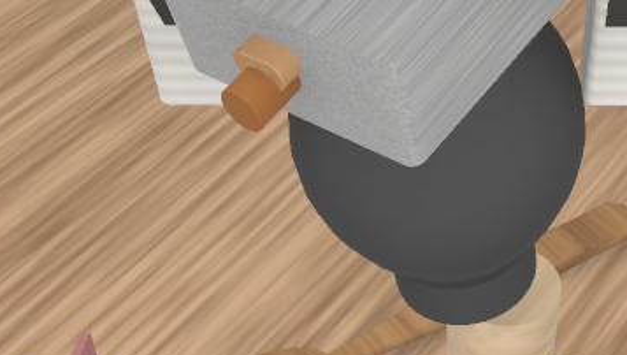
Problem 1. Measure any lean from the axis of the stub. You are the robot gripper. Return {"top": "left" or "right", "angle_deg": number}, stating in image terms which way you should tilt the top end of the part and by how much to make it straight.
{"top": "right", "angle_deg": 8}
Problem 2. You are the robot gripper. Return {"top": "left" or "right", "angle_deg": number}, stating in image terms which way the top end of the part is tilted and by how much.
{"top": "left", "angle_deg": 8}
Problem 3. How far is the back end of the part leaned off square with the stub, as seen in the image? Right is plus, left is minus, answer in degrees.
-8°
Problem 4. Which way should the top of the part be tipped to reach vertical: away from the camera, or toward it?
away
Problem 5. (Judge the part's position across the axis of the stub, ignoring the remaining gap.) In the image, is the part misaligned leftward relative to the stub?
Yes
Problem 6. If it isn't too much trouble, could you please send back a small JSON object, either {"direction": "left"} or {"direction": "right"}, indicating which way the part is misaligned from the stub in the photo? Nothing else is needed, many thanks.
{"direction": "left"}
